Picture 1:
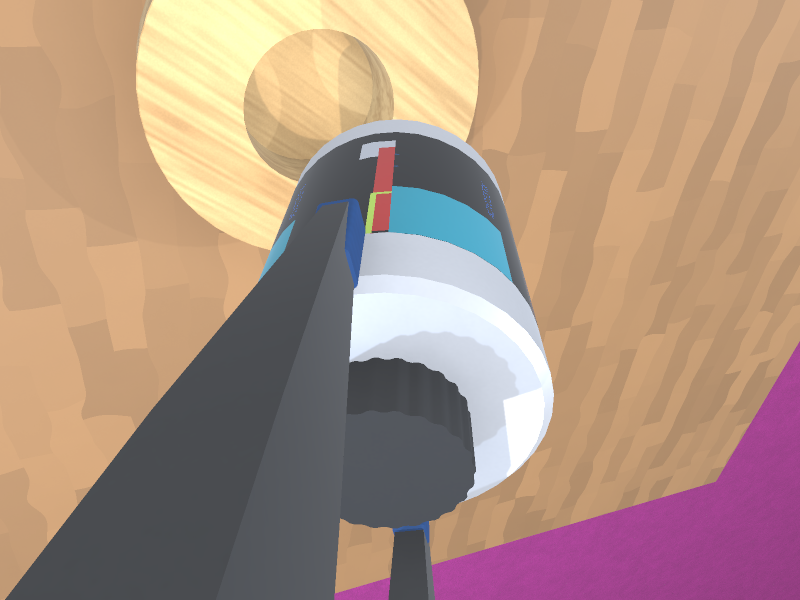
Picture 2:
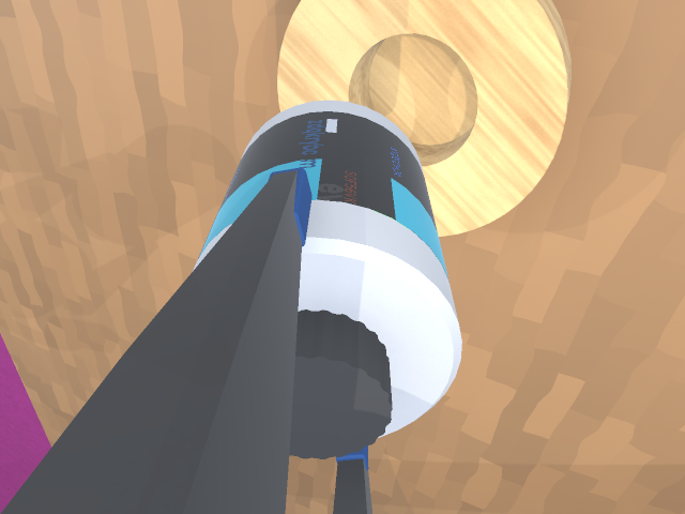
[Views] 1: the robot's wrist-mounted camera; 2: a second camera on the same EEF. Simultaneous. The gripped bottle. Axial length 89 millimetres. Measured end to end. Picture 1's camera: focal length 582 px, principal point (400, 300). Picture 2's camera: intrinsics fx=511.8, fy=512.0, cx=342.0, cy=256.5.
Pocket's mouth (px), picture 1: (321, 111)
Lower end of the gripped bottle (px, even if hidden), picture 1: (397, 220)
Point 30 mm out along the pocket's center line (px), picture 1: (341, 136)
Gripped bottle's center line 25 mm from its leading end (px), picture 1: (395, 267)
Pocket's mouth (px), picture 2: (410, 104)
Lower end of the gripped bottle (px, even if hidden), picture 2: (331, 188)
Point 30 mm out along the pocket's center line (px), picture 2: (390, 126)
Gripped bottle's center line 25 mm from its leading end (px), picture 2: (327, 229)
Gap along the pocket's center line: 96 mm
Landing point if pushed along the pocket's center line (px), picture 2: (413, 99)
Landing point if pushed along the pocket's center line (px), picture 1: (319, 118)
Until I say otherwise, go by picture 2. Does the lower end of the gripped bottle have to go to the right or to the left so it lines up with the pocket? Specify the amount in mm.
1 mm left
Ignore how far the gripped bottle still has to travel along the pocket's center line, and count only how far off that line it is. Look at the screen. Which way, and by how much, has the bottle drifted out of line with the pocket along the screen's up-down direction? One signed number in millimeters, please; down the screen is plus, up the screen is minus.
-2 mm
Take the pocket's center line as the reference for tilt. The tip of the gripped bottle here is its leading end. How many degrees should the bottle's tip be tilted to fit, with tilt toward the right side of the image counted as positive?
21°
